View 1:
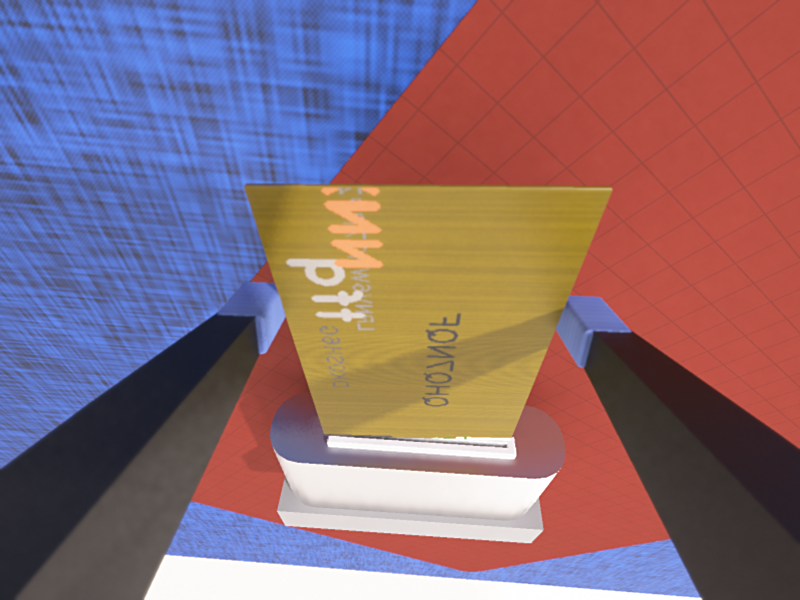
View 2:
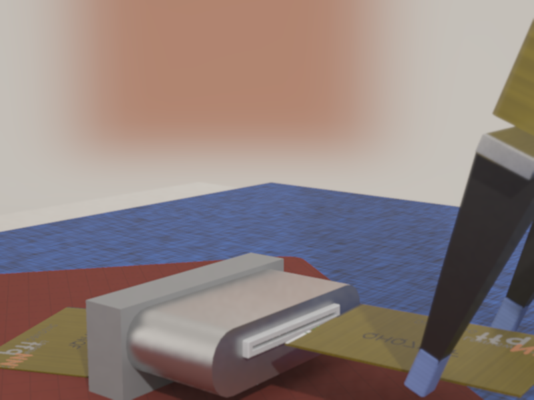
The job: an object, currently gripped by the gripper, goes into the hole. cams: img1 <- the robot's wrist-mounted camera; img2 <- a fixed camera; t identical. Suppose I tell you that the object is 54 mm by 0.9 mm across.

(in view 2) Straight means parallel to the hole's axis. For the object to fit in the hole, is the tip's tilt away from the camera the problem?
No
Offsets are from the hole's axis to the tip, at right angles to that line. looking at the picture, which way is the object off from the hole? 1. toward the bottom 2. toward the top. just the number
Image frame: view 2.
2
